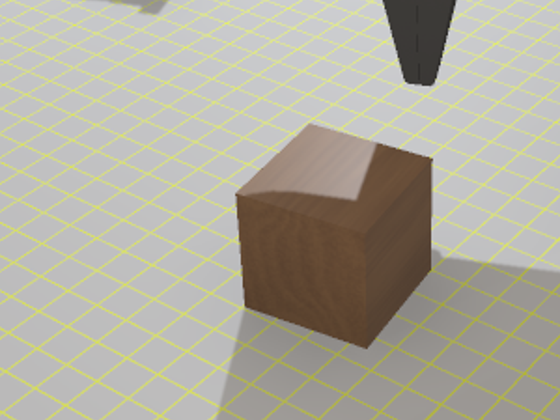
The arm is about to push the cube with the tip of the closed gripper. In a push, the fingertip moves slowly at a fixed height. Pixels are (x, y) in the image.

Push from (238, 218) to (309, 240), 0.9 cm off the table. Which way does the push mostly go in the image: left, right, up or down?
right

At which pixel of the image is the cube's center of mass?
(337, 233)

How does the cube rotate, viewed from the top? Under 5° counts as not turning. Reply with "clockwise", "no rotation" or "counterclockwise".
clockwise
